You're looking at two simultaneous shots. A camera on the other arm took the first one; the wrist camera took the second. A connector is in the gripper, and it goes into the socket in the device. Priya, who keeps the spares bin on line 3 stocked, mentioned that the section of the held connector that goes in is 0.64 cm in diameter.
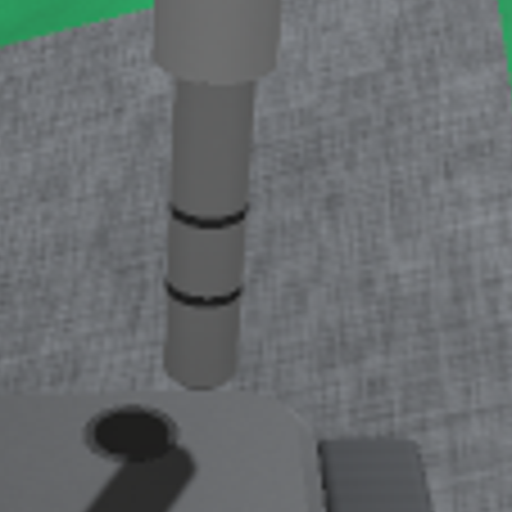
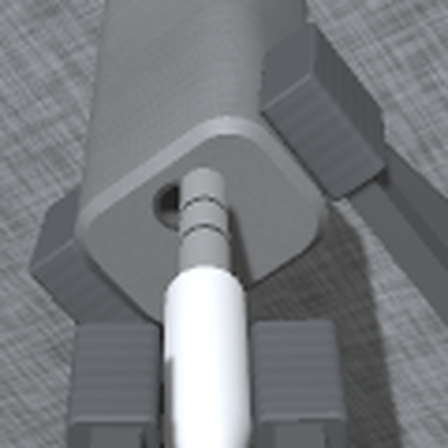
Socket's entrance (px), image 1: (131, 433)
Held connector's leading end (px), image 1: (199, 375)
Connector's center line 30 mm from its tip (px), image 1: (216, 55)
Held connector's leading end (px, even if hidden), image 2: (203, 185)
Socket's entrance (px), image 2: (181, 206)
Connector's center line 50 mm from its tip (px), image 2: (206, 395)
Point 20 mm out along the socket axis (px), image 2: (178, 283)
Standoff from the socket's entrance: 4.2 mm
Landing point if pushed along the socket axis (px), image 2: (203, 170)
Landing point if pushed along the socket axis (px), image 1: (199, 415)
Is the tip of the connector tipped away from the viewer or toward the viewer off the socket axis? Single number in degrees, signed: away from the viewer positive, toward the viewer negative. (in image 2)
+2
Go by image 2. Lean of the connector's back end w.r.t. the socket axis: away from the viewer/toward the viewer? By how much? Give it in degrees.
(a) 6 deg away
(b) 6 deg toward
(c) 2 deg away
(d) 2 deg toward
d
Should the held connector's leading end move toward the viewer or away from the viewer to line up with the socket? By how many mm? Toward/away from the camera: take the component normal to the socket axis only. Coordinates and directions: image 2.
Away, 5.8 mm
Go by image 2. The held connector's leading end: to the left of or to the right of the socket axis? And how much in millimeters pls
Right, 3.0 mm
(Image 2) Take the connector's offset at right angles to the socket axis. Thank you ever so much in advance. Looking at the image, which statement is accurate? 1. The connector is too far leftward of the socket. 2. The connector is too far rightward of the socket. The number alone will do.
2
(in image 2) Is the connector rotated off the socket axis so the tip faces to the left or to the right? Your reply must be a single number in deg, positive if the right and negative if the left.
-1
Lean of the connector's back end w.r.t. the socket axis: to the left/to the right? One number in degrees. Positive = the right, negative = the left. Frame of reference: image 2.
+1
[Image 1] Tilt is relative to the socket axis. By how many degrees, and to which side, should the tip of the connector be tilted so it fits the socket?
2° to the right
